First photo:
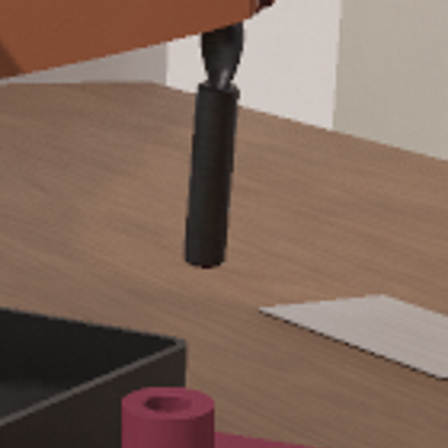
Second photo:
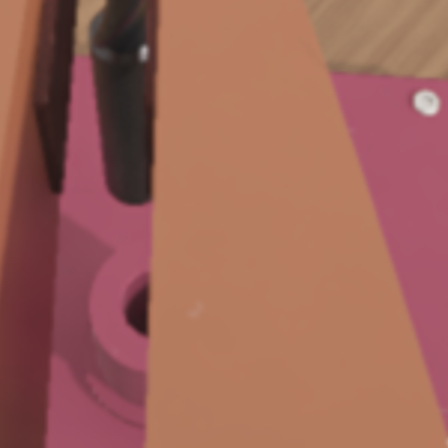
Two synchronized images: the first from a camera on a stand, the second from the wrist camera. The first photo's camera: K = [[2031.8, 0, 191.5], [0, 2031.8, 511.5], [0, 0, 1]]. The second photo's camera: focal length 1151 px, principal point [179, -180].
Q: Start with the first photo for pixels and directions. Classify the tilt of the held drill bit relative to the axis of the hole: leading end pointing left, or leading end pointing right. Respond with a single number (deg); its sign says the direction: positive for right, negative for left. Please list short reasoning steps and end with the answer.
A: Leading end at [203, 263]
30 mm back along its center line: [217, 92]
If it were straight, that would be at [206, 91]
The difference has a component of 11.2 px right
At about 5.94 px/mm, that's 11.2 / 5.94 = 1.9 mm
Its rear end leans asin(1.9 / 30) = 4° that way, so its leading end points left
Final answer: -4
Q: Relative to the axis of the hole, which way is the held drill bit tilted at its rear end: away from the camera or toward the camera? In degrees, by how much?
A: 0°
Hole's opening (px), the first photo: [168, 402]
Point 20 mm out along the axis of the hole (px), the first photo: [169, 296]
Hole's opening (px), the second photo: [154, 302]
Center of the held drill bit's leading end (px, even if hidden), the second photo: [136, 178]
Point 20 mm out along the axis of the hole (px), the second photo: [152, 247]
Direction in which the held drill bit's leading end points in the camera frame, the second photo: [0.01, 0.69, 0.72]
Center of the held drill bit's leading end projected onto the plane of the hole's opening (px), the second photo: [140, 258]
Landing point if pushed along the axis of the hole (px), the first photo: [201, 403]
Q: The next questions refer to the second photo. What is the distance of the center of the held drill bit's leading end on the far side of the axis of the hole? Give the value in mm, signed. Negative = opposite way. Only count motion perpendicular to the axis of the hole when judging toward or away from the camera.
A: 5.8
